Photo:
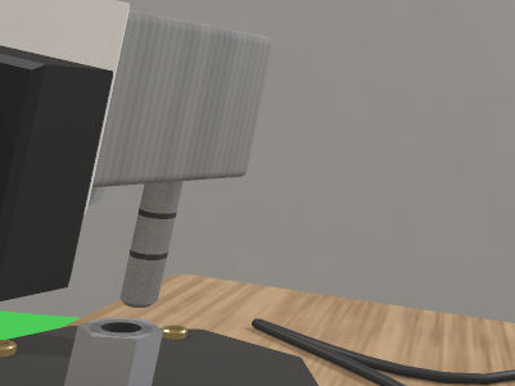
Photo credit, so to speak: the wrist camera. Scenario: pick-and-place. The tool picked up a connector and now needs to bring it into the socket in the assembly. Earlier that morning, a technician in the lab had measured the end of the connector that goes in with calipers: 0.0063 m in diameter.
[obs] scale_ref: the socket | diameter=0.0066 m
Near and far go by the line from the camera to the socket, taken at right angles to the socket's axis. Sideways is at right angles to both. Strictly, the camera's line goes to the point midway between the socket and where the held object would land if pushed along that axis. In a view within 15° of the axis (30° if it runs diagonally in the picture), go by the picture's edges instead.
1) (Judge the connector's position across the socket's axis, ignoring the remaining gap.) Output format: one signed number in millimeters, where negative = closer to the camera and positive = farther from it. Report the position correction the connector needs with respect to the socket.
-1.4
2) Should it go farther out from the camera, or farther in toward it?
Farther in toward the camera, 1.4 mm.
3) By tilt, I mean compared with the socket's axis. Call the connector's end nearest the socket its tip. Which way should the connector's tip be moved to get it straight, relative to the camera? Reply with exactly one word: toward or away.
toward
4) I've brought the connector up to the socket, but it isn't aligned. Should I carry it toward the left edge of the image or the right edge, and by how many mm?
The left edge, 1.8 mm
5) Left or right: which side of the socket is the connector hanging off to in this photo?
right
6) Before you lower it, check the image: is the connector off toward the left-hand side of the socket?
No
